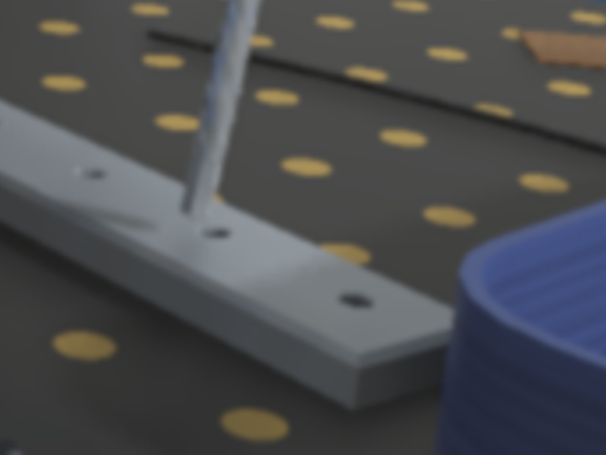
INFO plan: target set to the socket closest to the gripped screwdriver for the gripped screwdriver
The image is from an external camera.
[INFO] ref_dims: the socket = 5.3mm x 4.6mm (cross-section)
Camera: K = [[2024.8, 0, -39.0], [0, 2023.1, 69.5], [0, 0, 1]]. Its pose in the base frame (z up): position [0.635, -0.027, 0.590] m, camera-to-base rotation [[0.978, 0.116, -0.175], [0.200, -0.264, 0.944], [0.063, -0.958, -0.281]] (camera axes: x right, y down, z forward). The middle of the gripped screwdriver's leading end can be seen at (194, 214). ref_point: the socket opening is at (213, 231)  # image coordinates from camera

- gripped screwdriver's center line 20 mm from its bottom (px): (221, 94)
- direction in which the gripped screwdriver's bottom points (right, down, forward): [-0.17, 0.93, 0.32]
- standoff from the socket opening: 0.0037 m
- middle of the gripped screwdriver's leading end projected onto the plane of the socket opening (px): (192, 236)
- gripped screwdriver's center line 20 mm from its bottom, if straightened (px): (206, 91)

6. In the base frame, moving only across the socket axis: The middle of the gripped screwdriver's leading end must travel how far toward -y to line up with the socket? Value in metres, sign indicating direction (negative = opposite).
-0.0036

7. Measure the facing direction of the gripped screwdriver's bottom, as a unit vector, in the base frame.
[-0.12, 0.02, -0.99]

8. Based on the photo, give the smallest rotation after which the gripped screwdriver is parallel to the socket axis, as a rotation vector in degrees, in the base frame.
[-1, -7, 0]

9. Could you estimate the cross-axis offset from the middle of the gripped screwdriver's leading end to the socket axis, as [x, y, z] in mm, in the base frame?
[3.1, 3.6, 0.0]

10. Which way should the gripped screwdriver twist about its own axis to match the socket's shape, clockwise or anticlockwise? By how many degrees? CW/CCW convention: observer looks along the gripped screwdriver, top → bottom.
Hard to tell from this view: somewhere between 25.0 deg clockwise and 27.0 deg anticlockwise. I'd look again from closer, or from another side.

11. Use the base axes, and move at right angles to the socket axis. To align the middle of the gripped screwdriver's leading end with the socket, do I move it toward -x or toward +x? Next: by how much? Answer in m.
0.0031 m +x

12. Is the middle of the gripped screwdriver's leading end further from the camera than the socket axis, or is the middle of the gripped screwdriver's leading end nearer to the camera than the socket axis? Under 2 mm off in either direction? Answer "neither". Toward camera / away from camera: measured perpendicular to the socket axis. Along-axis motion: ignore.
nearer

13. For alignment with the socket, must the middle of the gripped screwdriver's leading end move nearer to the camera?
no

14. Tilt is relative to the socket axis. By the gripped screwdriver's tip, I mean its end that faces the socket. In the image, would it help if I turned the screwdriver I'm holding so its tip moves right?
Yes

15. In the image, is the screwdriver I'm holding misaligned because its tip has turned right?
No
